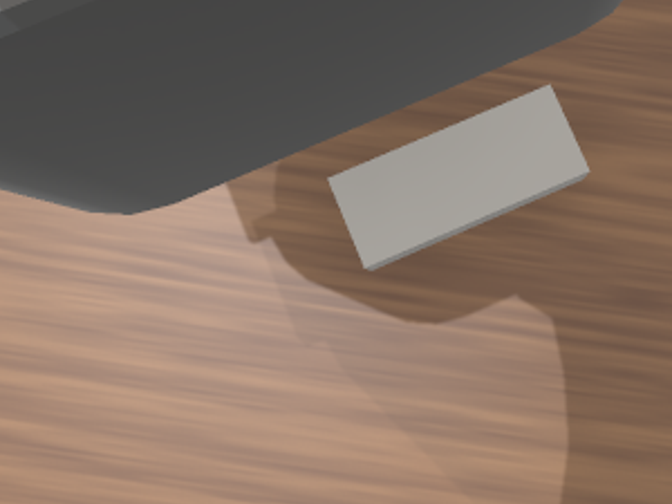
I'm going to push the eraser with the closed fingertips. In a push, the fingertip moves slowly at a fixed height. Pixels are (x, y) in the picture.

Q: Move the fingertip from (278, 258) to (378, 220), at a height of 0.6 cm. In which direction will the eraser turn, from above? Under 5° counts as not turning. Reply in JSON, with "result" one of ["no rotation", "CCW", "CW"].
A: {"result": "no rotation"}
